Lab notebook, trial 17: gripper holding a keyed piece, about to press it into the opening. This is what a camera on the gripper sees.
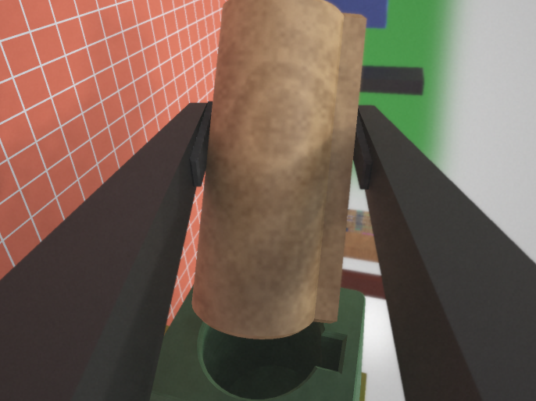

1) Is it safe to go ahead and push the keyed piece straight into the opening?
Not yet. Swing the keyed piece's rear end 12° left and 26° to the near side, pivoting on its tip. Roll it 15° clockwise, as seen from its rear end. Move the keyed piece 1 mm right. Then slide it straight in.
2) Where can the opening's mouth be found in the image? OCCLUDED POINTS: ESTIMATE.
[261, 334]
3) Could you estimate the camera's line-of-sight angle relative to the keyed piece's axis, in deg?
66°
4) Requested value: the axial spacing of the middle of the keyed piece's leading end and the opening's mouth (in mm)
8 mm
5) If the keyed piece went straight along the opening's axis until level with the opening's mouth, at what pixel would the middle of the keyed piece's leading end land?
[256, 333]
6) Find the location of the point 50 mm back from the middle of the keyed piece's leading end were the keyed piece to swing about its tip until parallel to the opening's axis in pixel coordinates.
[231, 121]
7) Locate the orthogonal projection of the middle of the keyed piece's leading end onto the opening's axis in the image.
[258, 311]
